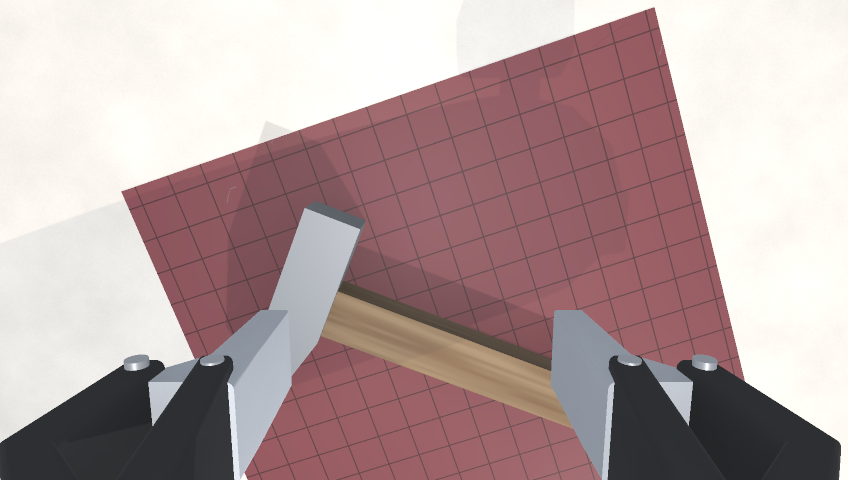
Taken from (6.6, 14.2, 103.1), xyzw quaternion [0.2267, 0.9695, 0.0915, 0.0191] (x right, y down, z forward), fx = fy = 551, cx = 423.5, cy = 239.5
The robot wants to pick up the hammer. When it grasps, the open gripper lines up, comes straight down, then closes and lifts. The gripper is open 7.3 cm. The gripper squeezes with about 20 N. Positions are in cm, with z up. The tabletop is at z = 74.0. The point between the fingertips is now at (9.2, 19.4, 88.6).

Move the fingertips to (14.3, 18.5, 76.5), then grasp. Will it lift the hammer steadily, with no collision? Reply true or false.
true

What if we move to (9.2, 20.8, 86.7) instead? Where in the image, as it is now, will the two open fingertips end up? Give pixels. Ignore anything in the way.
(326, 363) and (556, 363)

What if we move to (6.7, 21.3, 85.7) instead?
(404, 332) and (623, 332)

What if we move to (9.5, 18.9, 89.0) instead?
(267, 344) and (537, 344)

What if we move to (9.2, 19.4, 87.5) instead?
(298, 334) and (543, 334)
